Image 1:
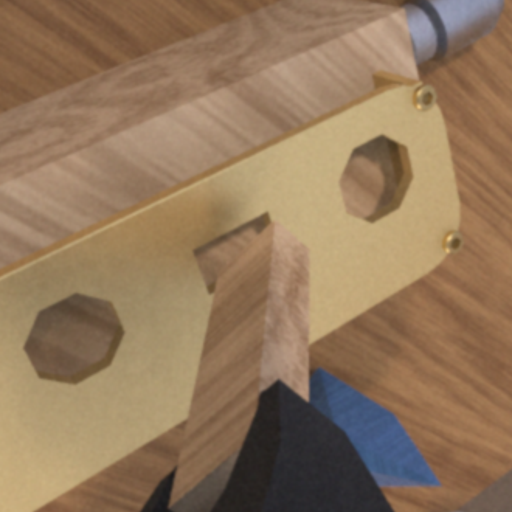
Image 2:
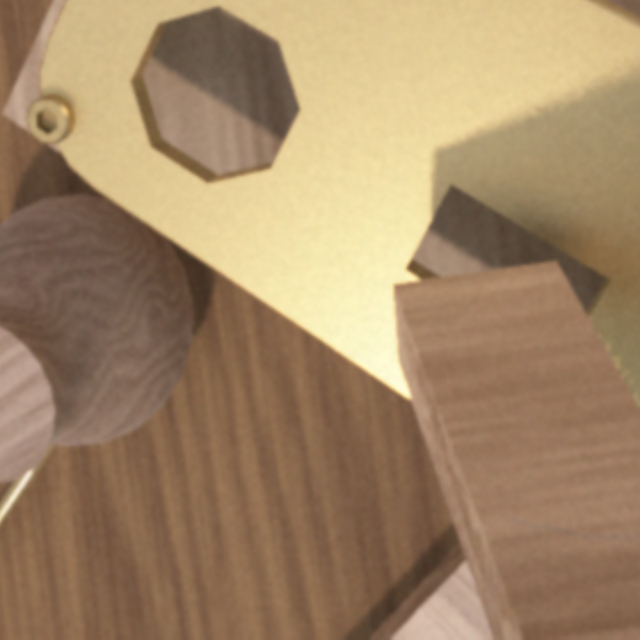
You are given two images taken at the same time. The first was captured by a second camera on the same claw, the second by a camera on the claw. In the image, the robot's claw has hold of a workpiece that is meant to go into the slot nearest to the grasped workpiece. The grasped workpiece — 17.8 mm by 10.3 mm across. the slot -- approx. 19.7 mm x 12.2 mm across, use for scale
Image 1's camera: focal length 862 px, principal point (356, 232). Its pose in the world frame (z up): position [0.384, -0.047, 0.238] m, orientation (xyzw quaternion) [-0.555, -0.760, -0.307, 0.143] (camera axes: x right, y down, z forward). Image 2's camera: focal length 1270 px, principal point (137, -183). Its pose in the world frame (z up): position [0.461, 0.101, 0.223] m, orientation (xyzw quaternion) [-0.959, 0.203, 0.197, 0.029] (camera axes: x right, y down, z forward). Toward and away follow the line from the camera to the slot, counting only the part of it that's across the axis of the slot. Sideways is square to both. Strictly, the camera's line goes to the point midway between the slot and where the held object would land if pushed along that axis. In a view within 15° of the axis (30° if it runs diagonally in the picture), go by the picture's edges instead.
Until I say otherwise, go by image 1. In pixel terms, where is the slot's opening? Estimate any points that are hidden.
(238, 253)
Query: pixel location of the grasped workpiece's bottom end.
(264, 260)
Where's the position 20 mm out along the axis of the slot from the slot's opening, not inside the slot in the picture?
(282, 284)
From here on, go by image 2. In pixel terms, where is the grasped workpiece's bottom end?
(476, 310)
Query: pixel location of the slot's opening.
(504, 274)
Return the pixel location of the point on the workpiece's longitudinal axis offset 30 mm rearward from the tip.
(583, 551)
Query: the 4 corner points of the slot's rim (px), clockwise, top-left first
(450, 184), (611, 280), (559, 368), (404, 269)
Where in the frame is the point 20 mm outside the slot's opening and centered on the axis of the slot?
(480, 345)
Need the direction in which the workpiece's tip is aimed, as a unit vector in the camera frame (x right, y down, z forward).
[-0.06, -0.33, 0.94]
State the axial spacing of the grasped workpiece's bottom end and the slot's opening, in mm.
10.4 mm
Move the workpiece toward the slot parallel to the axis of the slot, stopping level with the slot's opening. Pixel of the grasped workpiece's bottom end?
(488, 276)
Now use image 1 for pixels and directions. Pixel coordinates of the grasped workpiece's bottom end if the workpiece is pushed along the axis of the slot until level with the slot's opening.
(242, 245)
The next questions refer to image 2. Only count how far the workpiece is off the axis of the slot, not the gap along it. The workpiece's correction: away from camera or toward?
Toward the camera.
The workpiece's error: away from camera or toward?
Away from the camera.
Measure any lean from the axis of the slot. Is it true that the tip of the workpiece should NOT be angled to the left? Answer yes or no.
yes
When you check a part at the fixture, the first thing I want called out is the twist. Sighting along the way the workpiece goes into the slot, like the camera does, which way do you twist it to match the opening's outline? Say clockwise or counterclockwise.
clockwise
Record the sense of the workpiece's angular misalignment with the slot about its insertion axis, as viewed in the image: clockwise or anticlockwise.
anticlockwise
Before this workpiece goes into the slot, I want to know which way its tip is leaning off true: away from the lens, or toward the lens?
Toward the lens
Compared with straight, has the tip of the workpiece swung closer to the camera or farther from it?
closer
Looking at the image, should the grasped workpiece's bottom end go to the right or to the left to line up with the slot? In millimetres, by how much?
Right, 1.5 mm
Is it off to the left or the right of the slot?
left
